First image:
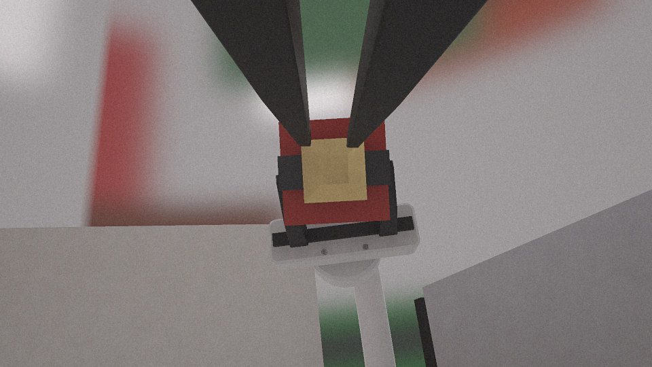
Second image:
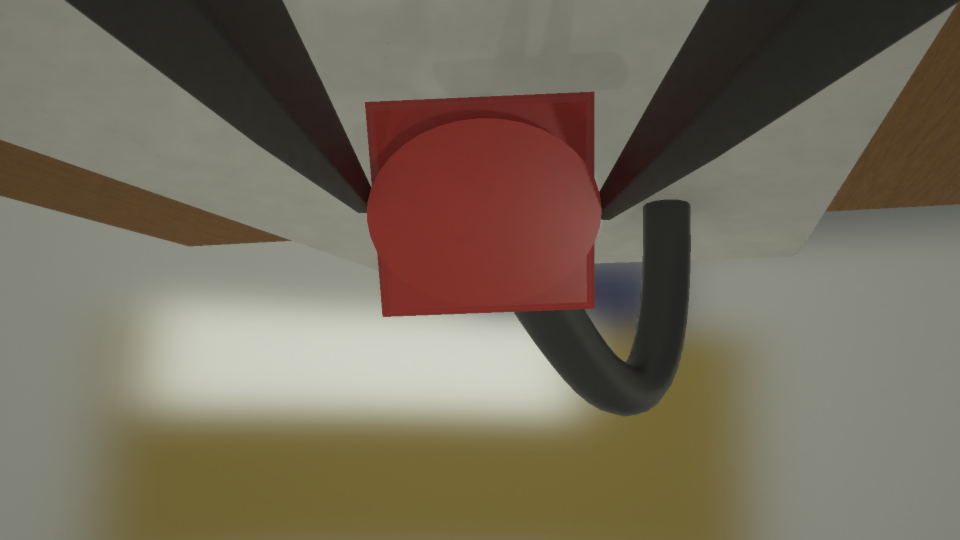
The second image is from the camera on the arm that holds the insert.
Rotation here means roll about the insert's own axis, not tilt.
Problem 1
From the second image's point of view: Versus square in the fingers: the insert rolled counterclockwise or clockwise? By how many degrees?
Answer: 4.1° counterclockwise
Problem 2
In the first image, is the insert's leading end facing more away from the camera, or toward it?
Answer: toward
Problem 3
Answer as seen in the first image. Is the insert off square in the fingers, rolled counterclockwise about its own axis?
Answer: no
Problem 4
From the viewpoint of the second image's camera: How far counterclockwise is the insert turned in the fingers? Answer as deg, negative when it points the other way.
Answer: 4.1
